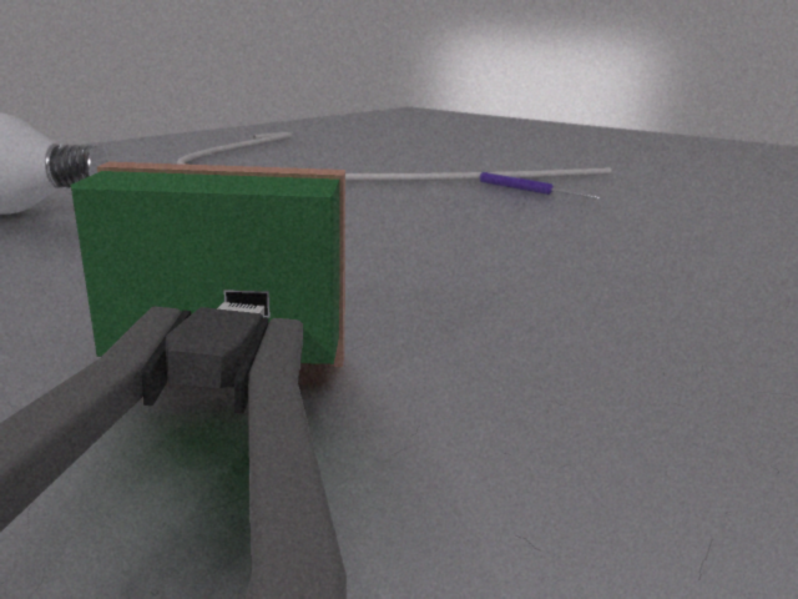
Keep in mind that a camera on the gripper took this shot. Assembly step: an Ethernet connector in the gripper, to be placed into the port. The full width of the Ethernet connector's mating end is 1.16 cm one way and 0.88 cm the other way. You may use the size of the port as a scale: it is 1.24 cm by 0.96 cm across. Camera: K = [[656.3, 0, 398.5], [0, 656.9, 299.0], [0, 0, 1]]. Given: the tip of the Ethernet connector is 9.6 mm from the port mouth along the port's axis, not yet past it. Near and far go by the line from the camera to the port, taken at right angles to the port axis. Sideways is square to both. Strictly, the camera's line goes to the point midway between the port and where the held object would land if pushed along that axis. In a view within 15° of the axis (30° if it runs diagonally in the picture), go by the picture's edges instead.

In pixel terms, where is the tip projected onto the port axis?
[239, 316]
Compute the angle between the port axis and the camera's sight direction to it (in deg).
26 degrees
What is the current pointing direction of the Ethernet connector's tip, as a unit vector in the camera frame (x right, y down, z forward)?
[0.01, -0.24, 0.97]
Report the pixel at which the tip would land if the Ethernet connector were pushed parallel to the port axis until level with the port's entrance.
[250, 302]
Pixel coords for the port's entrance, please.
[247, 303]
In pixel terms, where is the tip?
[243, 315]
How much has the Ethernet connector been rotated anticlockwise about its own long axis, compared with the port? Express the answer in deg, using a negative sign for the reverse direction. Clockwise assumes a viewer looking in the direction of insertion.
-4
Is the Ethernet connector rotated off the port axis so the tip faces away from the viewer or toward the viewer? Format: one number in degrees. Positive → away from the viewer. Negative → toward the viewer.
7
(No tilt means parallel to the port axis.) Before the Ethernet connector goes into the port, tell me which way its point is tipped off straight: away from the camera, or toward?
Away
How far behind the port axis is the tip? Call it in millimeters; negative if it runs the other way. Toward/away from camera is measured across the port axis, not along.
-0.9
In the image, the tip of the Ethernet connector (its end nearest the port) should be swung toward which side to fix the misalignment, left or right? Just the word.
left
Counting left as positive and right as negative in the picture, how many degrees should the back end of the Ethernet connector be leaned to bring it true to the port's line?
-5°
